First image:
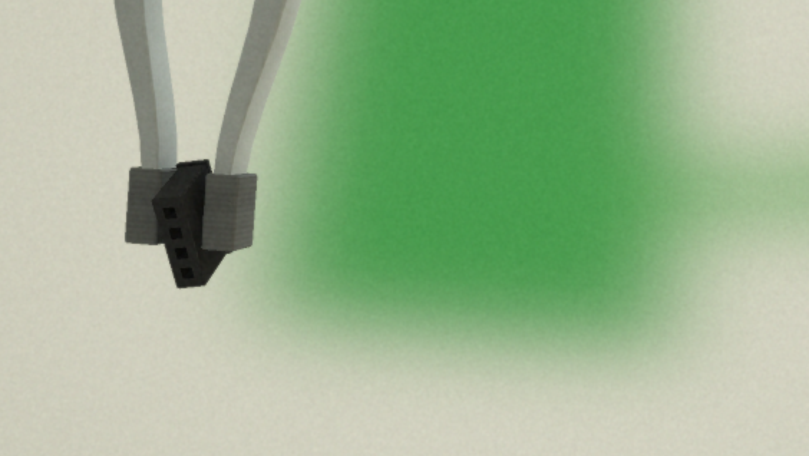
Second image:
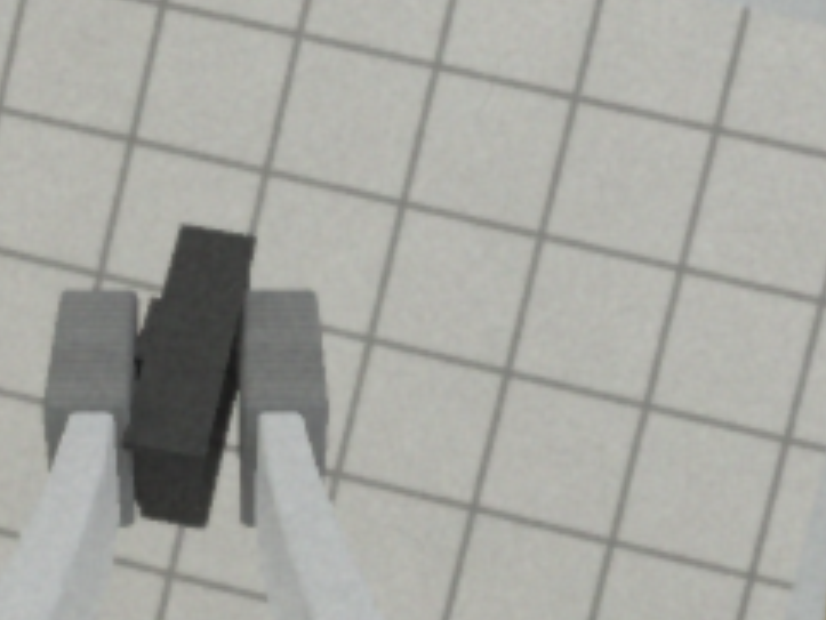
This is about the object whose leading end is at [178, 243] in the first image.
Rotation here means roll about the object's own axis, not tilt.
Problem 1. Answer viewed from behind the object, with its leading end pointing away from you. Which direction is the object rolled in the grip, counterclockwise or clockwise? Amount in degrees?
clockwise, 12 deg
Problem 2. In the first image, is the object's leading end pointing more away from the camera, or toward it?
toward
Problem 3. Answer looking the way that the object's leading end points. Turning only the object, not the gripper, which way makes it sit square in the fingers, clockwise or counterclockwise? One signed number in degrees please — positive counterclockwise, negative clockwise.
12
